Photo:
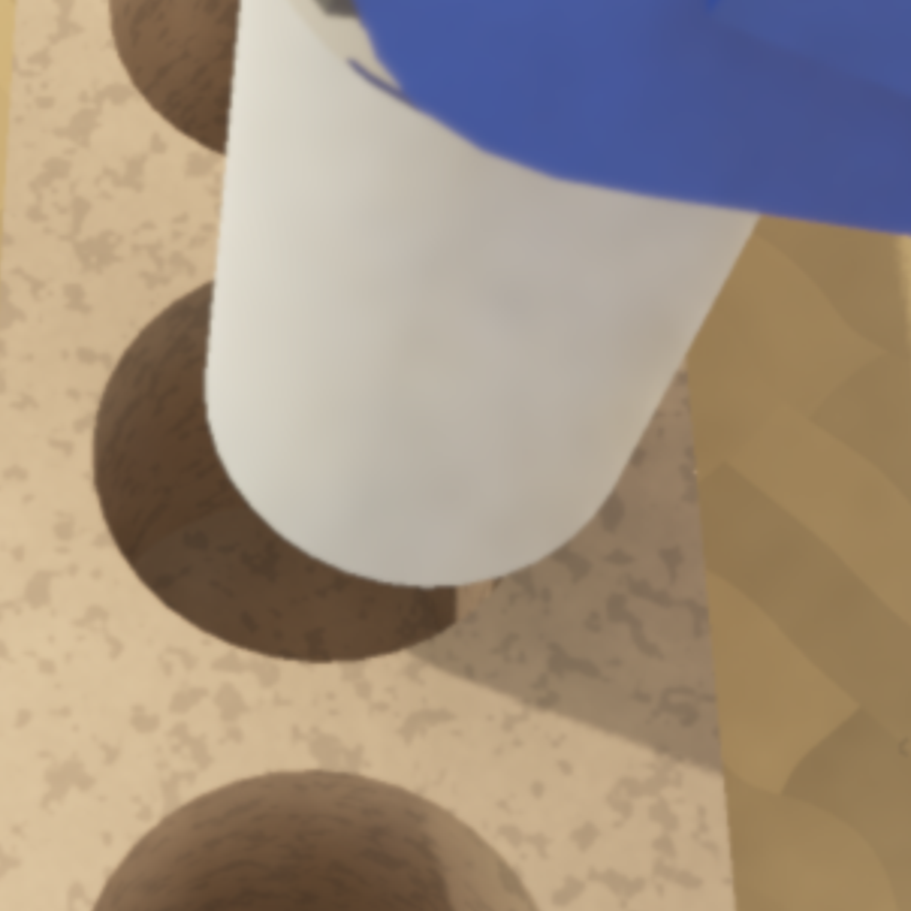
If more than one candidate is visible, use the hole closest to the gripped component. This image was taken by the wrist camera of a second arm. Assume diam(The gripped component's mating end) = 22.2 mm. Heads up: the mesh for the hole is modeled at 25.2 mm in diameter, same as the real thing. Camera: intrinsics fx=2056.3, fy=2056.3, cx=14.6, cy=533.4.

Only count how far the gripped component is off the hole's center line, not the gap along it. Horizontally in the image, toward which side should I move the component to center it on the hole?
The left.

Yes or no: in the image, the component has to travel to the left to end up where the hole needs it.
Yes
